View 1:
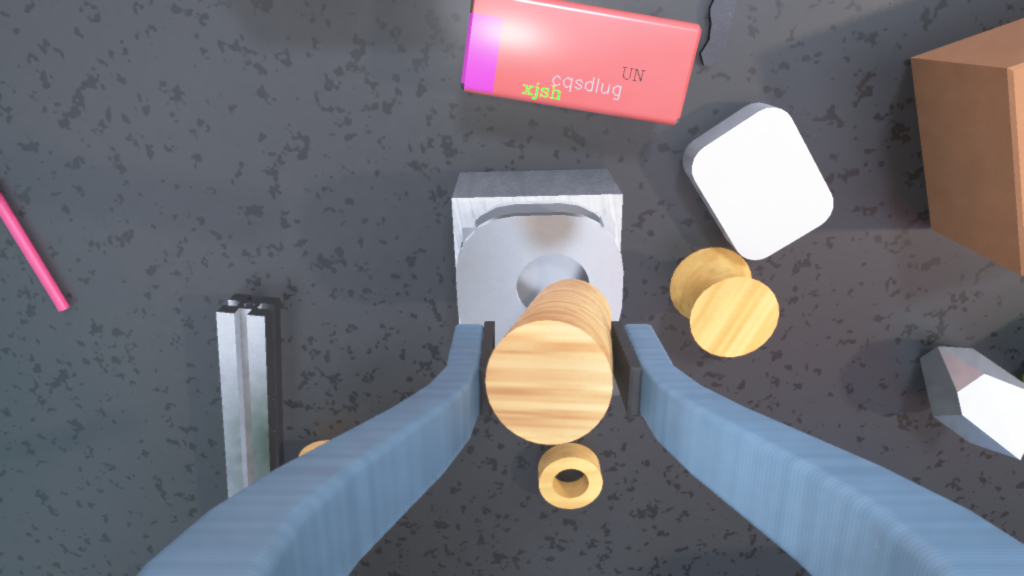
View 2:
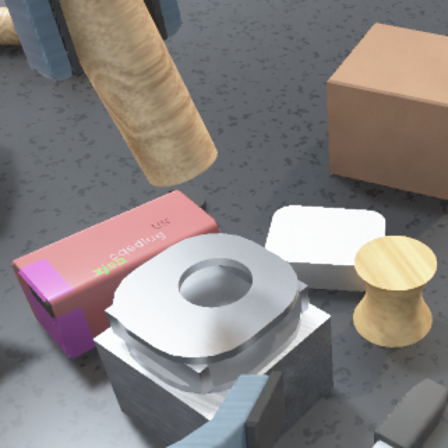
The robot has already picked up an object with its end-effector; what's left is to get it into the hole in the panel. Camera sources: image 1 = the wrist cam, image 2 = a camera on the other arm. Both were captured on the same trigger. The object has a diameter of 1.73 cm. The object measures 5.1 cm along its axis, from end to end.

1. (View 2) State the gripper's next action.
Swing the object's tail end 16° right and 8° towards the camera, pivoting on its tip. Shift the object 0.23 cm right and 0.61 cm towards the camera. Then push it straight in.
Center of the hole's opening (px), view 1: [553, 288]
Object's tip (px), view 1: [570, 319]
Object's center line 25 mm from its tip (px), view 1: [561, 343]
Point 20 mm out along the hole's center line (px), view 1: [558, 321]
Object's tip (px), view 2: [182, 164]
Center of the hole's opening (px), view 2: [215, 281]
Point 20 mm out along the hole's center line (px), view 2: [203, 220]
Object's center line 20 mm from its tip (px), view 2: [140, 85]
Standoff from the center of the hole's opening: 3.22 cm
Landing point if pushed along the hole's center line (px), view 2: [203, 268]
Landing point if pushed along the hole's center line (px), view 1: [560, 265]
